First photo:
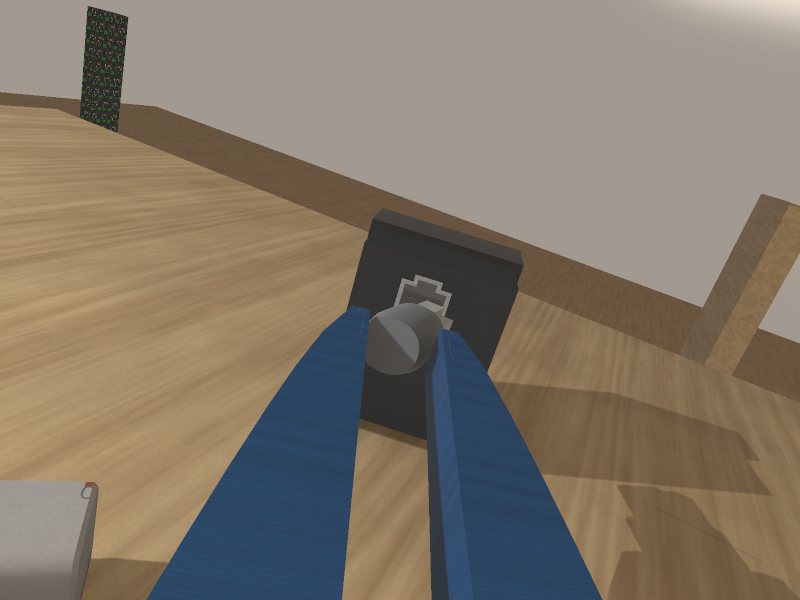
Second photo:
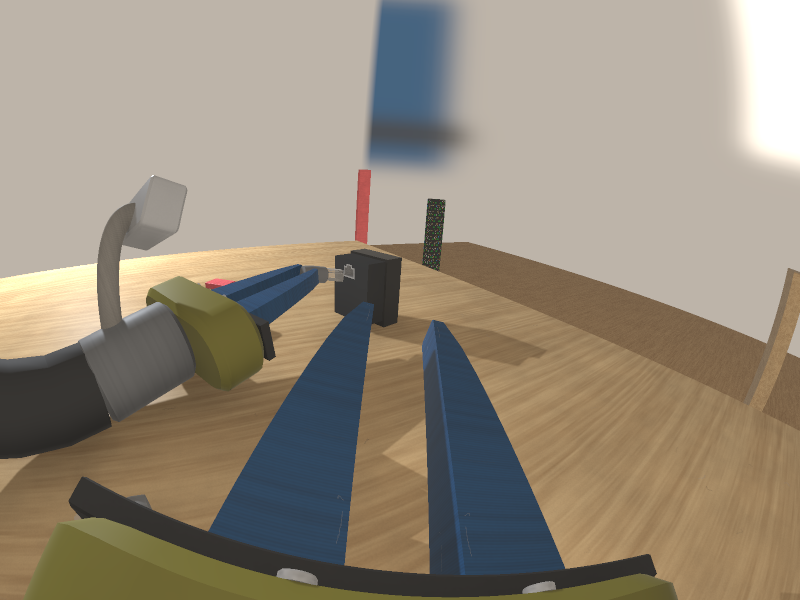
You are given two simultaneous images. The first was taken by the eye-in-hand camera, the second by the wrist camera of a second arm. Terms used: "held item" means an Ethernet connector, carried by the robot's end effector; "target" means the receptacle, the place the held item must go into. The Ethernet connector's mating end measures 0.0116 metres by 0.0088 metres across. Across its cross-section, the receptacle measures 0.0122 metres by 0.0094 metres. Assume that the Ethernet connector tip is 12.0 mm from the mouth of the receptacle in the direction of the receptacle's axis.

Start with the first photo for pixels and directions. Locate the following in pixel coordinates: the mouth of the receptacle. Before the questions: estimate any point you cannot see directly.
(422, 301)
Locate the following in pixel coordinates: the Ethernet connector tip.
(428, 323)
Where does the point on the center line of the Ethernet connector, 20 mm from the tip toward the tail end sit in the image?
(408, 334)
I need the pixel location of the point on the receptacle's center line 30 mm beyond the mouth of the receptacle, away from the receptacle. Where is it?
(409, 343)
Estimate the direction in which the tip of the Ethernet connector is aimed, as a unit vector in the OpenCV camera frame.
[0.28, -0.09, 0.96]
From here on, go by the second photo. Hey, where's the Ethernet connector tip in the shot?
(340, 276)
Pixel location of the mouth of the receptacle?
(349, 272)
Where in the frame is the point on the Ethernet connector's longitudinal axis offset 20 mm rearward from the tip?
(319, 274)
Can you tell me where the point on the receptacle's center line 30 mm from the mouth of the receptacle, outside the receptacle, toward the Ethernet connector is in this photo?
(321, 277)
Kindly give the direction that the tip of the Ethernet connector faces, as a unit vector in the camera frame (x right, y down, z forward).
[0.78, 0.04, 0.62]
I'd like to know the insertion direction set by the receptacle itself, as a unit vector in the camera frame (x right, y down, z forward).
[0.67, -0.19, 0.72]
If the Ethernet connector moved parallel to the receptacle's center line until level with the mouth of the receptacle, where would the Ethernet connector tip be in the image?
(351, 274)
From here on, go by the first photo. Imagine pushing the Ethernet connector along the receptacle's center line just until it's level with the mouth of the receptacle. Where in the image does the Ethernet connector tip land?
(432, 307)
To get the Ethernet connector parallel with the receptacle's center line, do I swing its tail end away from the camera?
Yes
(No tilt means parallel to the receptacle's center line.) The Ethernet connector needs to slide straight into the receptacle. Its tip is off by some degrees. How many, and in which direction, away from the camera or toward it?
11 degrees, away from the camera.
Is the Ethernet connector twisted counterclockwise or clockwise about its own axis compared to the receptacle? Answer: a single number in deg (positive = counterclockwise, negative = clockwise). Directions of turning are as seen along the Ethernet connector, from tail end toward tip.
-2
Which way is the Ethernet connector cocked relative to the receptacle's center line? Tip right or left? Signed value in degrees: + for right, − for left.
11
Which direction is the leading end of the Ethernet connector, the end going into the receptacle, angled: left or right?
right
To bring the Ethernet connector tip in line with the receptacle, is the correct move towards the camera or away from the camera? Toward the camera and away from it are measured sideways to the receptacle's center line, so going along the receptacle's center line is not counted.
Towards
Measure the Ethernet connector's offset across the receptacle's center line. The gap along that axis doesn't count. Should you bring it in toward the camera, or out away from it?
In toward the camera
